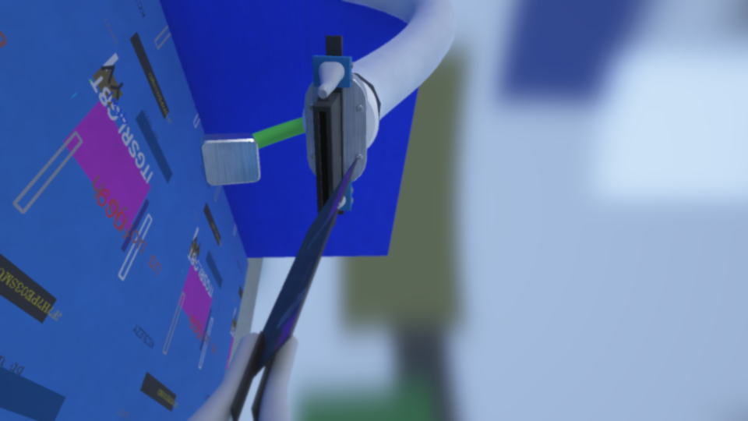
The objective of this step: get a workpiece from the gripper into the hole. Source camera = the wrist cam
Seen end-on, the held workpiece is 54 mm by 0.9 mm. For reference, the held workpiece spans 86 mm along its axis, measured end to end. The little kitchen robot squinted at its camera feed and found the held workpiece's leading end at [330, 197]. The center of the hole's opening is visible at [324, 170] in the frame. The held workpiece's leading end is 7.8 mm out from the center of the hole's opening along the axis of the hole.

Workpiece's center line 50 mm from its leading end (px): [296, 277]
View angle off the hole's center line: 20°
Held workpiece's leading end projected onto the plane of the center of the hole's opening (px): [332, 191]
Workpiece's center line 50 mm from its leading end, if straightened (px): [316, 253]

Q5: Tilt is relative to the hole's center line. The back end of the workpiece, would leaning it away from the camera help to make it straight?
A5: No

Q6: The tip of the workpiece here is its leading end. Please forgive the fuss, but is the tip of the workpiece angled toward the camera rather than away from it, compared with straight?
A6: Yes

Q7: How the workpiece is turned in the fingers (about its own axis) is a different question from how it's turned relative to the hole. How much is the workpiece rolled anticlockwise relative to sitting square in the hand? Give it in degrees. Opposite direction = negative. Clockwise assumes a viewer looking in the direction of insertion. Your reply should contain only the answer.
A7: -29

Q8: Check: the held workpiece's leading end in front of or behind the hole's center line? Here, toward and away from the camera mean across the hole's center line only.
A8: Behind

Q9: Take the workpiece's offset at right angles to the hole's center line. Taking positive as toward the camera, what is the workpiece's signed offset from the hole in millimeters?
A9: -9 mm

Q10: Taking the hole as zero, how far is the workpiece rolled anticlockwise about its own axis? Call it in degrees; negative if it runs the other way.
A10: -30

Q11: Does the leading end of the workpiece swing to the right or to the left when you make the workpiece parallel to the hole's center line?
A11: Left

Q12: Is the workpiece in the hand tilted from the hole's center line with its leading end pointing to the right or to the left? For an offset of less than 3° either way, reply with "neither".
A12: Right
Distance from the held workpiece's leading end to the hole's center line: 11 mm
